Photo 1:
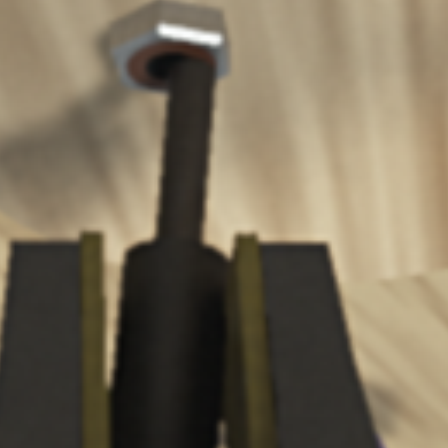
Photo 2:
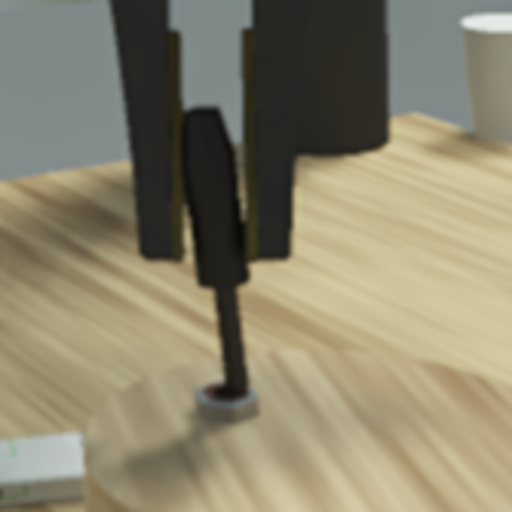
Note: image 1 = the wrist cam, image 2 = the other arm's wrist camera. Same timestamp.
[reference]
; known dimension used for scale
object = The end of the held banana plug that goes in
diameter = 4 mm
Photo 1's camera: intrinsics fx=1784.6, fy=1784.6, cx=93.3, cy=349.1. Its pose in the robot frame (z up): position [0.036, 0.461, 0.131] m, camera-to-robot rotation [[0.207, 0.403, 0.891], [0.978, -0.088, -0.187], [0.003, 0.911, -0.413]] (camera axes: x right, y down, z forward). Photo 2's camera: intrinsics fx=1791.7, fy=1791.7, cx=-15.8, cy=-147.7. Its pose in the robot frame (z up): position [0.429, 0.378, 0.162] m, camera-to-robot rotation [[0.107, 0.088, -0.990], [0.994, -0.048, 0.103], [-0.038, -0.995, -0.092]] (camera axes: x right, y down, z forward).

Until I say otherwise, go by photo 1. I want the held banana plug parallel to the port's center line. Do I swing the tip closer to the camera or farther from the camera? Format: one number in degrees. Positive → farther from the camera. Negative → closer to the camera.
1
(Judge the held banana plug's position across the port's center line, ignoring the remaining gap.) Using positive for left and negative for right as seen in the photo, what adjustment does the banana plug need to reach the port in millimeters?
+1.8 mm
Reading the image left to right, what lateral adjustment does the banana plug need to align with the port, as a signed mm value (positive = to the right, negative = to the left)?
-1.8 mm
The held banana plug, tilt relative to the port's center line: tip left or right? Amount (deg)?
right, 6°
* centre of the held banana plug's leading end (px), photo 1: (193, 66)
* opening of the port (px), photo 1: (171, 66)
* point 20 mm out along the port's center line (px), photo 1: (176, 282)
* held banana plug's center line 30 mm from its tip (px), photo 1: (165, 404)
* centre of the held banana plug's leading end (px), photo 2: (237, 389)
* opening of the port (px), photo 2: (226, 392)
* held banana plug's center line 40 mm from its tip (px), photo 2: (206, 145)
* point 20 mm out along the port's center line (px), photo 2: (223, 269)
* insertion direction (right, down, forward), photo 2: [0.04, 0.99, 0.09]
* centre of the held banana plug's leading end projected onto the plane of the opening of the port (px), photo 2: (237, 391)
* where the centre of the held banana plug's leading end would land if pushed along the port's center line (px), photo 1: (193, 63)
